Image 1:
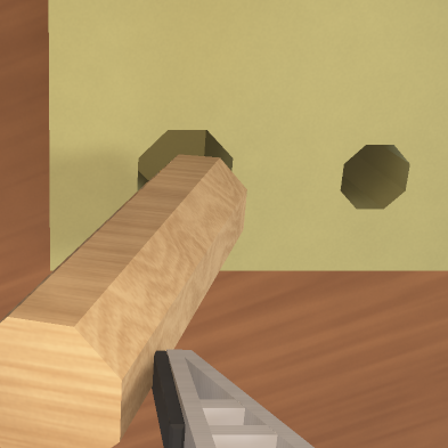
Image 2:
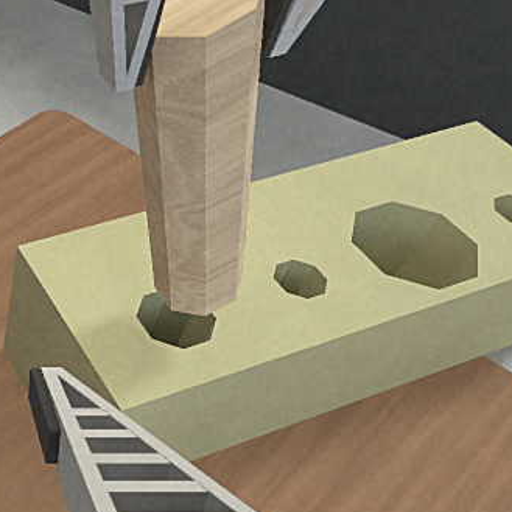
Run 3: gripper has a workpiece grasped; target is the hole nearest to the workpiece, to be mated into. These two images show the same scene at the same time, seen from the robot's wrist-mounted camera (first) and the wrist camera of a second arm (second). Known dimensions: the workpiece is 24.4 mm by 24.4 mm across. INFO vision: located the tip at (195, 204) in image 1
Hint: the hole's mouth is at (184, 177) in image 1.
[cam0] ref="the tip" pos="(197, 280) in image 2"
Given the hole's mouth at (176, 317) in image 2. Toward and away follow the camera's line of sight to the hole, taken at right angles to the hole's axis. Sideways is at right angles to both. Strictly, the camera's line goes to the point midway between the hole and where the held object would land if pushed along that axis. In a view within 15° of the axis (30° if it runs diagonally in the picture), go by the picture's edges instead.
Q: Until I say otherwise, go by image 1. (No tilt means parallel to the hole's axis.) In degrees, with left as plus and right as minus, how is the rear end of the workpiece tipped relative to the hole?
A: +18.1°

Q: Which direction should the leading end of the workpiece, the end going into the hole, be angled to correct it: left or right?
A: left

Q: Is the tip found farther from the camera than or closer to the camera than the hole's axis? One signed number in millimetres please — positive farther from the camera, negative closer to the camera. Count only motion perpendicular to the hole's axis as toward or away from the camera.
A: 1.8

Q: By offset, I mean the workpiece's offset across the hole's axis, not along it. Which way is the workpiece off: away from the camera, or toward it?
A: away

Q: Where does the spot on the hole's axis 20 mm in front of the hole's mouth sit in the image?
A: (194, 197)

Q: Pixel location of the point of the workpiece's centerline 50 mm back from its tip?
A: (141, 273)

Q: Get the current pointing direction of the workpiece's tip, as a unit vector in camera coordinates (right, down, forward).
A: [0.35, -0.41, 0.84]

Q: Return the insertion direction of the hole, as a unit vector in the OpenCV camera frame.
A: [0.00, -0.42, 0.91]

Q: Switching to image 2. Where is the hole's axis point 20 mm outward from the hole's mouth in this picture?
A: (193, 276)

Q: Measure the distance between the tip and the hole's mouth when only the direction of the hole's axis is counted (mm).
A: 20.1 mm

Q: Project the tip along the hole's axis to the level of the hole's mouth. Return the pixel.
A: (180, 321)

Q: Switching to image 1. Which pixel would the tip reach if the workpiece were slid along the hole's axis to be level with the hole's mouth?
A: (185, 184)
